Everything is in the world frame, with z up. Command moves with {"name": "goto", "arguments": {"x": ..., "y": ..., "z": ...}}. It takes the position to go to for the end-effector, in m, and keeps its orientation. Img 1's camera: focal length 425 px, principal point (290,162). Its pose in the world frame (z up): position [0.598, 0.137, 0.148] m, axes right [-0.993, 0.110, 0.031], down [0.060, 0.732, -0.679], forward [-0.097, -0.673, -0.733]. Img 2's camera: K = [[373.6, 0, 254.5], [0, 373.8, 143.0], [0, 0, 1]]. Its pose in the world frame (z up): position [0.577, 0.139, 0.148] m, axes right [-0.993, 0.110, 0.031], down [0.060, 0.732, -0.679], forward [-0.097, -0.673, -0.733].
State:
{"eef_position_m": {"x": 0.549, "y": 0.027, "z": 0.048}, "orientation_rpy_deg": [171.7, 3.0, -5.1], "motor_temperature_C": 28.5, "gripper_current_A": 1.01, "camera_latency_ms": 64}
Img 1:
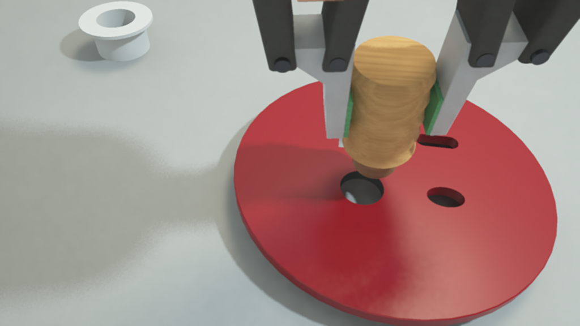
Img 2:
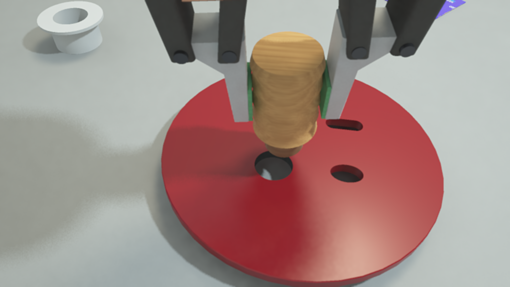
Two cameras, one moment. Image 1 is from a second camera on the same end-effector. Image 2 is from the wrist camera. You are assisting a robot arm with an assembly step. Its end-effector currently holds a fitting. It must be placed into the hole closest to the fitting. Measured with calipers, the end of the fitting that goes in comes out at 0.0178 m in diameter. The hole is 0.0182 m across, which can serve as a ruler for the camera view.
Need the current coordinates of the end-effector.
{"x": 0.549, "y": 0.027, "z": 0.048}

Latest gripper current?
1.01 A

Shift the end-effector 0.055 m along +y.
{"name": "goto", "arguments": {"x": 0.549, "y": 0.082, "z": 0.048}}

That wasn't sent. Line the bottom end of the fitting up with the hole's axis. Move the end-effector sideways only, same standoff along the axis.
{"name": "goto", "arguments": {"x": 0.554, "y": 0.032, "z": 0.048}}
